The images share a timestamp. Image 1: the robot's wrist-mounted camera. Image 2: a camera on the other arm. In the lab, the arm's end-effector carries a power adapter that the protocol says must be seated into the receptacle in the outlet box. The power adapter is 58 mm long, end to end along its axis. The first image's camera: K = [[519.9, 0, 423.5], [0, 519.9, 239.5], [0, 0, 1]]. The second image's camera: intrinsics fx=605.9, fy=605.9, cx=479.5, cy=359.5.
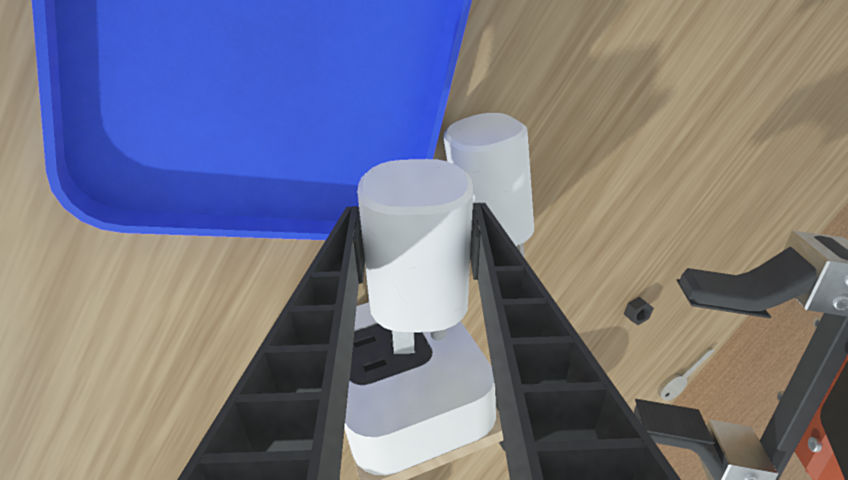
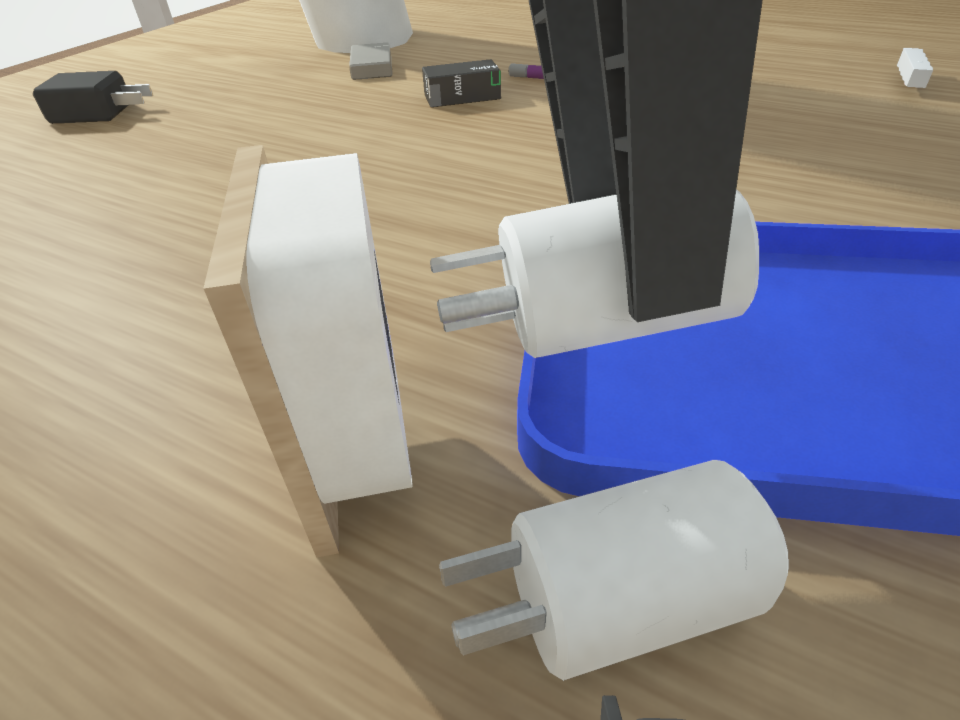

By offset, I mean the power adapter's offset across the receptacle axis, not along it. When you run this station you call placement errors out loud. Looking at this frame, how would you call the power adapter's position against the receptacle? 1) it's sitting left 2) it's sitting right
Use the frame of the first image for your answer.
2

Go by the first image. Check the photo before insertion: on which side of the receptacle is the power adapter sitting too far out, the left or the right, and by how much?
The right, 12.6 mm

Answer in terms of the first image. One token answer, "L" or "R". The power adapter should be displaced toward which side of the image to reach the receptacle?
L

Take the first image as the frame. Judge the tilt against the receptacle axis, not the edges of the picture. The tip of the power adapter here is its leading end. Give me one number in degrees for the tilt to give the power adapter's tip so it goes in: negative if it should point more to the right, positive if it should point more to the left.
-4°

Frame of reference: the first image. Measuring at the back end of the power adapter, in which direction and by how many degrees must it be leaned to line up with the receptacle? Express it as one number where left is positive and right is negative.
+4°

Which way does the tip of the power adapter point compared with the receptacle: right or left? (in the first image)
Left

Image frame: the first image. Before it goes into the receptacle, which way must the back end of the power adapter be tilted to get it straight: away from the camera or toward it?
The back end must be tilted 5° away from the camera.

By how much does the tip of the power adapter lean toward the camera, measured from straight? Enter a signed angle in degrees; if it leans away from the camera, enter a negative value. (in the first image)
-5°

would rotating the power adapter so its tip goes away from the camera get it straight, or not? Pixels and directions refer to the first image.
no

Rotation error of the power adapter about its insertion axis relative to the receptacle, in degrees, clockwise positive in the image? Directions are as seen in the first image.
+19

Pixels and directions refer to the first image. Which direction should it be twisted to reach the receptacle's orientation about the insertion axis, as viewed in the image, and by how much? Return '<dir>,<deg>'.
counterclockwise,19

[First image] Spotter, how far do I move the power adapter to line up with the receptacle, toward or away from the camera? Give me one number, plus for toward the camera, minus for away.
-9.5 mm
